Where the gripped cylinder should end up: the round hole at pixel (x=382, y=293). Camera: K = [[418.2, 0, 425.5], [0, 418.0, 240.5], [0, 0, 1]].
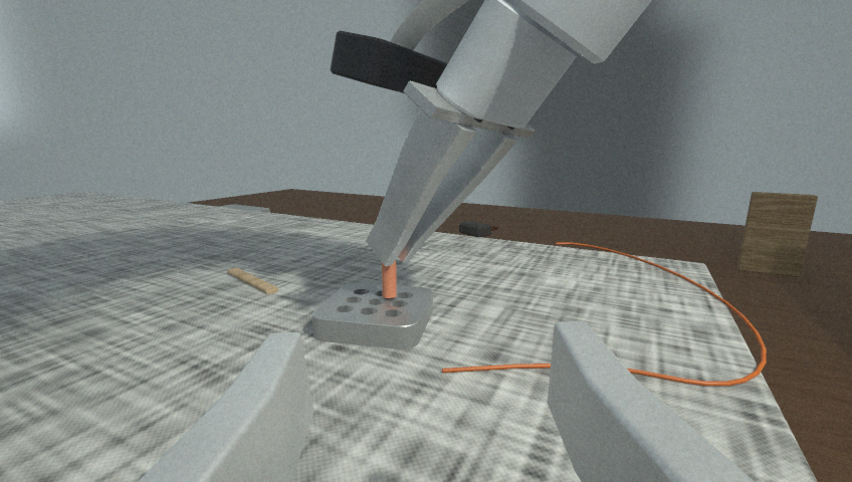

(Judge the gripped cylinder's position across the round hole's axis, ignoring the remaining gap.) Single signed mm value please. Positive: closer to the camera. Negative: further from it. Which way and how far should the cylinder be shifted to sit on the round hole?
-9

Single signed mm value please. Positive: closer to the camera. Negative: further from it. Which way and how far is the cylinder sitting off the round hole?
9

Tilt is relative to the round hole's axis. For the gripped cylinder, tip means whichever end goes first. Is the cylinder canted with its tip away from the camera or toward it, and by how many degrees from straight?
Tip toward the camera, 11°

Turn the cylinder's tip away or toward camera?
away

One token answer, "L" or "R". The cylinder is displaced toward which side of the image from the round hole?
R

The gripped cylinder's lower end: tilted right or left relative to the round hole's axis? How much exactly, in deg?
0 deg
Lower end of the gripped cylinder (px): (389, 296)
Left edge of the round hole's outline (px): (374, 293)
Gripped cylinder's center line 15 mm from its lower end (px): (389, 273)
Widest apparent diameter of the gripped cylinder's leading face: 14 px
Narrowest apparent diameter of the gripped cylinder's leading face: 3 px
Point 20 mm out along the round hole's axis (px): (382, 264)
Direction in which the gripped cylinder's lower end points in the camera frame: [0.01, 1.00, 0.05]
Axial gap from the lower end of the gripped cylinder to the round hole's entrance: 1 mm
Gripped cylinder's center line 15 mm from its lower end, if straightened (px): (389, 274)
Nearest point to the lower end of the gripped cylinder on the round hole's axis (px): (382, 291)
